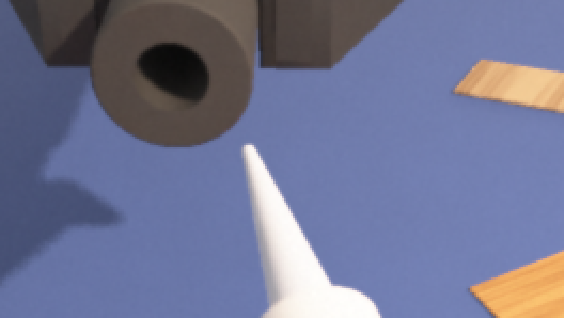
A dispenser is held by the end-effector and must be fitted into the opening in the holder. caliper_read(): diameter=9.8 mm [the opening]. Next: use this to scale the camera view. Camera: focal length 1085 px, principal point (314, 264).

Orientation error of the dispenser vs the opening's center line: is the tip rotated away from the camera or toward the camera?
toward

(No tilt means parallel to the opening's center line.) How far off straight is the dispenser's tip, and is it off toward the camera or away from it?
4°, toward the camera
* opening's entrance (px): (171, 77)
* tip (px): (248, 149)
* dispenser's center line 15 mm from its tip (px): (277, 231)
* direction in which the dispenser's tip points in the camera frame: [-0.25, -0.66, 0.71]
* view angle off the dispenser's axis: 38 deg
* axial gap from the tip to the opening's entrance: 0.0181 m
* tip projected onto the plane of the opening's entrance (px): (253, 80)
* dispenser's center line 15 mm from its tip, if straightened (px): (241, 220)
